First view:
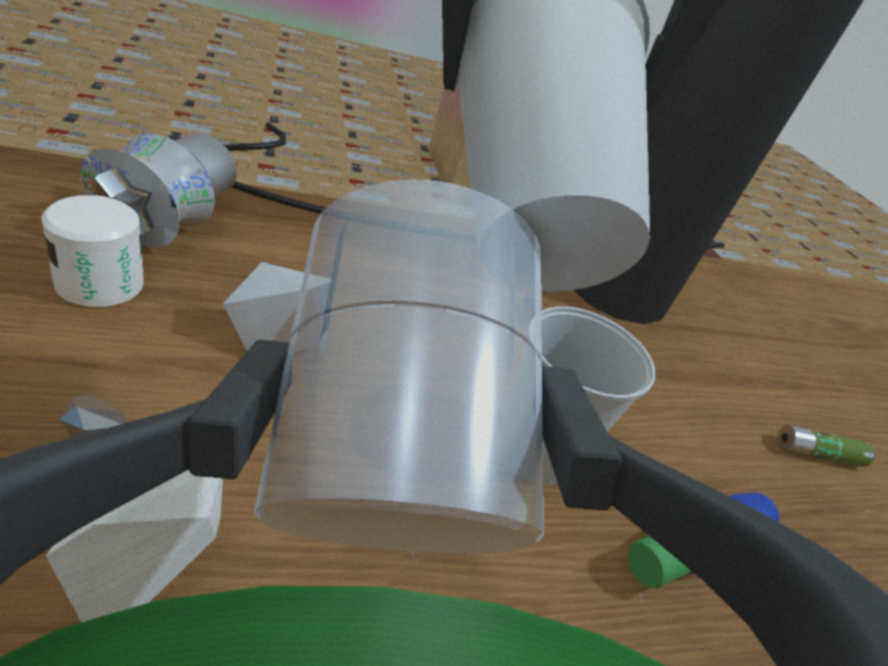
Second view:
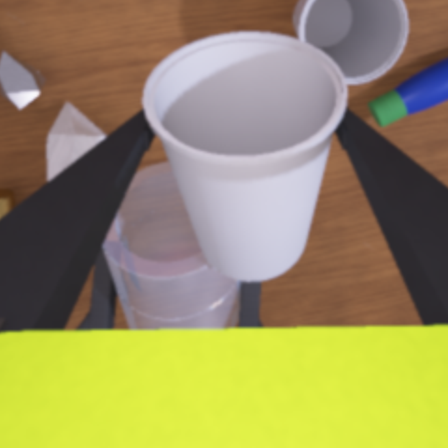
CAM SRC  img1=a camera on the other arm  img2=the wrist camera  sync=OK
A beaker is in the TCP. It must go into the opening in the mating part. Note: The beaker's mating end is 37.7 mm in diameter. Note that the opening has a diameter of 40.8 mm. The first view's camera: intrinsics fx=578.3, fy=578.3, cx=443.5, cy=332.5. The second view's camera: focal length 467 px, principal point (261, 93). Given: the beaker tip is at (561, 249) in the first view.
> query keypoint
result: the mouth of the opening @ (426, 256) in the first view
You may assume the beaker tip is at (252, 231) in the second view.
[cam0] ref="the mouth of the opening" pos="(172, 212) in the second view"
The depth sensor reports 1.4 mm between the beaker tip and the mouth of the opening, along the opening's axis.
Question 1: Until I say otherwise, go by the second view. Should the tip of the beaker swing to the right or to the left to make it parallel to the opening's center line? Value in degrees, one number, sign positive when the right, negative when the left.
-2
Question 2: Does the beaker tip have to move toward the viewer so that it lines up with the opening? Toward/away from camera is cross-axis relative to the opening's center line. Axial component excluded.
no
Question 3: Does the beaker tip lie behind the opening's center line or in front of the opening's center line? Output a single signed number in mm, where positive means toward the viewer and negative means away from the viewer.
+12.8
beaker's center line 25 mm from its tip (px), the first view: (555, 163)
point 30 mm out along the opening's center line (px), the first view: (435, 159)
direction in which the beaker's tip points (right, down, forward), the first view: [-0.03, 0.90, -0.44]
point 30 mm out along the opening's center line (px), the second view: (163, 155)
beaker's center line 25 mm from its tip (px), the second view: (250, 184)
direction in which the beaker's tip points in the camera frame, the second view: [0.02, 0.78, 0.63]
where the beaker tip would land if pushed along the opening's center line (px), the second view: (252, 233)
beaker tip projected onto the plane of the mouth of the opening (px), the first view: (561, 254)
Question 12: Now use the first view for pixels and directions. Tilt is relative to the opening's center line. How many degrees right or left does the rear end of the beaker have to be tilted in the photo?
2° right.
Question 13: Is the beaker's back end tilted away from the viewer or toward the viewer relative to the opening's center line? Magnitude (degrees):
1° toward
